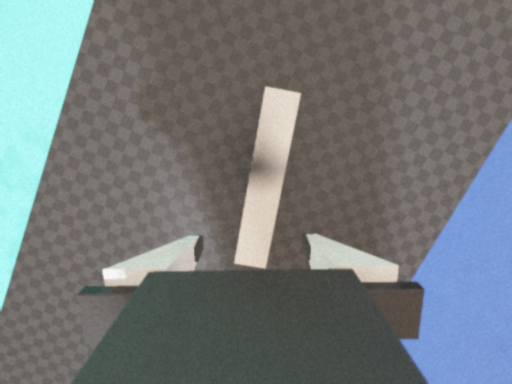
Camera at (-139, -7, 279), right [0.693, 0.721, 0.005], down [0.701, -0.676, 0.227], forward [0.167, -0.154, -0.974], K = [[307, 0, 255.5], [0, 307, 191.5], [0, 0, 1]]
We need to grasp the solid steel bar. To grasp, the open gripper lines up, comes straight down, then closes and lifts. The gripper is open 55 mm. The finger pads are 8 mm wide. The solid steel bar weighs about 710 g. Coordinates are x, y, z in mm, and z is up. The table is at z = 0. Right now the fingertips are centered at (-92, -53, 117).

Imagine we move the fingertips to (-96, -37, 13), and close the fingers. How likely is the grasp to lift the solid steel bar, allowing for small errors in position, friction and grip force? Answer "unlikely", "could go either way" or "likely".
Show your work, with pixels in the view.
Open fingertips: (232, 181) and (294, 180)
Their height above the table: 13 mm
Way in: clear.
The fingers overlap it by 7 mm from their tips.
Width at the pads: 30 mm
Once gripped, the pads press on it about 10° from head-on.
Weight: about 710 g
Center of mass: (265, 181), 1 mm horizontally from the middle of where it's gripped
The pads can hold that.
Answer: likely

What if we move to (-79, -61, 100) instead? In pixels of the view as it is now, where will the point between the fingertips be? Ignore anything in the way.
(258, 252)

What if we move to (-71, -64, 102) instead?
(263, 265)
